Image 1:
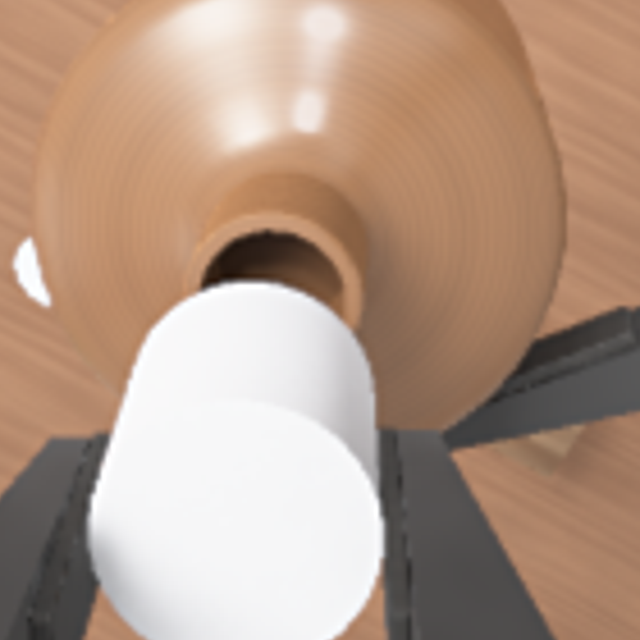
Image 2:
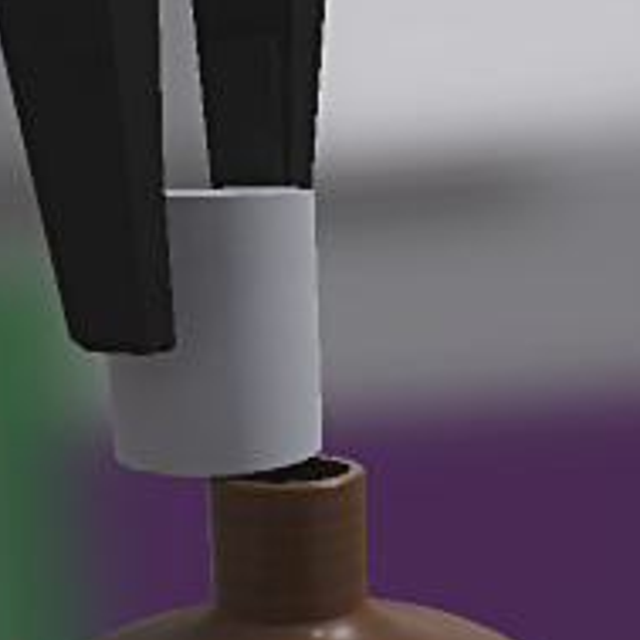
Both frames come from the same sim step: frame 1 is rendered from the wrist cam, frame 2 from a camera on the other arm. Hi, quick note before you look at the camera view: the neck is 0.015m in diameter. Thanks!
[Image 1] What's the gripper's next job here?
Tilt the held cap's tail end 2.9° left, pivoting on its leading end. Move the held cap 8 mm towards the camera. Then push it straight on.

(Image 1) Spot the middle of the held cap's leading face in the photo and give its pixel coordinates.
[252, 397]

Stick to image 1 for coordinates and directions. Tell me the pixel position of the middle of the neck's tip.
[272, 300]

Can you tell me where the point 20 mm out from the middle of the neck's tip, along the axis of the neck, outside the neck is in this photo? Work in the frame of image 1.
[245, 398]

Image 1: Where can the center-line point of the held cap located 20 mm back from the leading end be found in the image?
[238, 507]

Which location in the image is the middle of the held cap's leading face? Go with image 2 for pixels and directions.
[220, 450]

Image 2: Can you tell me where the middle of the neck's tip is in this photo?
[286, 469]

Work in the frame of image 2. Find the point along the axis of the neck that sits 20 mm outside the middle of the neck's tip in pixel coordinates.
[279, 252]

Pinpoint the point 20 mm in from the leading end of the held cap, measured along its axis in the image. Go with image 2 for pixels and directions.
[207, 242]

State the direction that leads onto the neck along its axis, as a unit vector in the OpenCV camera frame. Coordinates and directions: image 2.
[0.01, 0.97, 0.25]

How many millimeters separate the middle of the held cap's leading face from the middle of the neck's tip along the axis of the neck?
1 mm

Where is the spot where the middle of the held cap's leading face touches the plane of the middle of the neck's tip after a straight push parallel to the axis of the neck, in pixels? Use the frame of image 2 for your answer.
[220, 459]

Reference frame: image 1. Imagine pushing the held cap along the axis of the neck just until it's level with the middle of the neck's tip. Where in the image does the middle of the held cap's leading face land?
[253, 392]

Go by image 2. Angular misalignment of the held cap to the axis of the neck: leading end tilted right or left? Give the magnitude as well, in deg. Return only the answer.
Right, 0.9°
